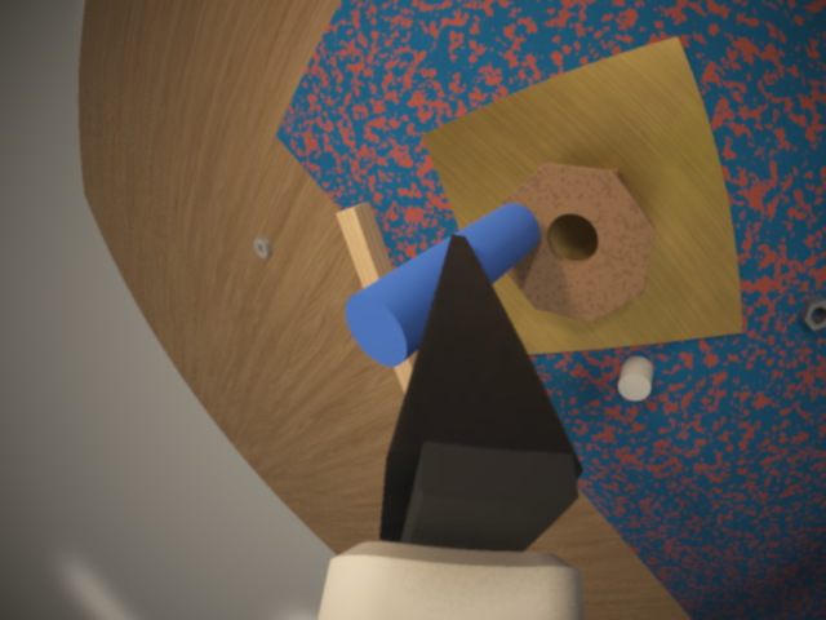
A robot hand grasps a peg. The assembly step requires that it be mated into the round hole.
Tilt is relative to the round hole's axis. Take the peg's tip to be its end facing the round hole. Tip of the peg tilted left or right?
Right
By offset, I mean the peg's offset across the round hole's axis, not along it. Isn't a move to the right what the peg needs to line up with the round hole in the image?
Yes
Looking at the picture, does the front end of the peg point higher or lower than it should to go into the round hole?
higher
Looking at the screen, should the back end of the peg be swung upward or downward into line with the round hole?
upward
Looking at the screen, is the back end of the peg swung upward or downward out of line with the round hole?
downward
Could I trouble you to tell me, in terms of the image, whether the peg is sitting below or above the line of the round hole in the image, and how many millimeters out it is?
Above, 2 mm
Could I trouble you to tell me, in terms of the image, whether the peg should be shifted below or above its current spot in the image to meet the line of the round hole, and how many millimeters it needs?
Below, 2 mm
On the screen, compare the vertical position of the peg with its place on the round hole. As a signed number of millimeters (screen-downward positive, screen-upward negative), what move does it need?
+2 mm
